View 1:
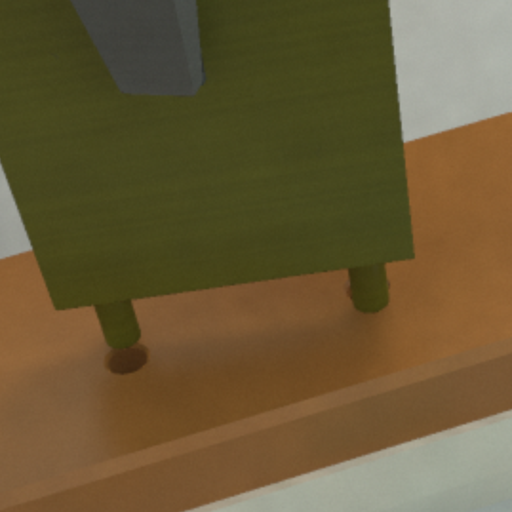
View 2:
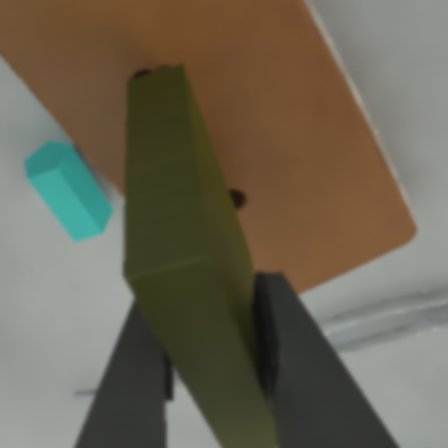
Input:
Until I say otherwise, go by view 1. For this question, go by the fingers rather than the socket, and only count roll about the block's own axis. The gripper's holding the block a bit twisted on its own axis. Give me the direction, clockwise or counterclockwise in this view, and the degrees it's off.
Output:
Counterclockwise, 17.8°
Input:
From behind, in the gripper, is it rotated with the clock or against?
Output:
against
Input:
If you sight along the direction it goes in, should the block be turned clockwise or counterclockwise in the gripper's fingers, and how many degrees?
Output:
Clockwise, 17.8 degrees
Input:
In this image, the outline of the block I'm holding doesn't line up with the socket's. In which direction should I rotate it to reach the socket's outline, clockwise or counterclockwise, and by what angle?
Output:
Counterclockwise, 13.6°.
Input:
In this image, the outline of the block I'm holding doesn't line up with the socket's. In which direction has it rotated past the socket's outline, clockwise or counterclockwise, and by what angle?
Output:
Clockwise, 13.6°.
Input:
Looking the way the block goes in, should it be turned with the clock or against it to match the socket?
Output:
Against it
